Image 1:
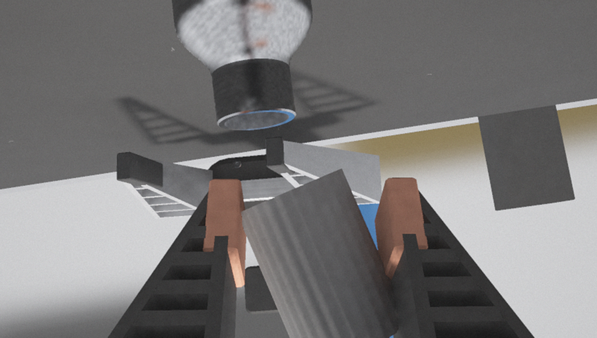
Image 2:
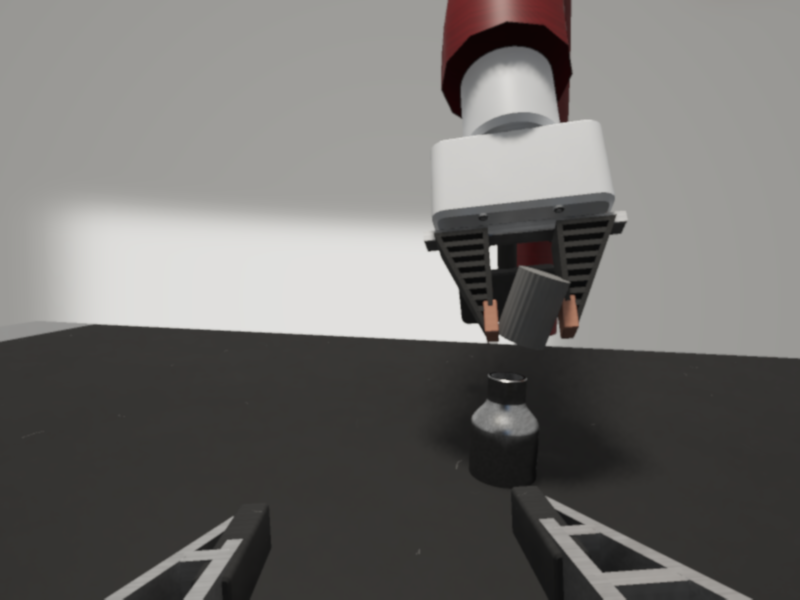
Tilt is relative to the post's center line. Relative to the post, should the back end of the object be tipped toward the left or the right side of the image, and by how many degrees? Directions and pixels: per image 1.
Toward the left side, 16 degrees

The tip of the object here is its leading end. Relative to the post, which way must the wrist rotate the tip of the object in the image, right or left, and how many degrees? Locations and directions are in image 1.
Right, 16 degrees

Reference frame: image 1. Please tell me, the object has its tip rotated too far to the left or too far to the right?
Too far to the left.

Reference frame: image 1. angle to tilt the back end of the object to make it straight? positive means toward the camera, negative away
+5°

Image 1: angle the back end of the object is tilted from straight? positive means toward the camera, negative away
-5°

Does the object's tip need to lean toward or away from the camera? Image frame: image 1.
It needs to lean away from the camera.

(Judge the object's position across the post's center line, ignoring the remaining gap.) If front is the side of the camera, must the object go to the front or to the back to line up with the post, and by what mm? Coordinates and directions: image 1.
To the back, 5.2 mm.

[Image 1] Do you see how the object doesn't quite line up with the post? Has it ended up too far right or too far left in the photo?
It's ended up too far right.

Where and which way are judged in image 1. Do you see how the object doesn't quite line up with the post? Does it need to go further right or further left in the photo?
It needs to go further left.

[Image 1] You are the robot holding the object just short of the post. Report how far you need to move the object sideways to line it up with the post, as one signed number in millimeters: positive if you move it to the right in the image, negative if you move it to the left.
-4.8 mm
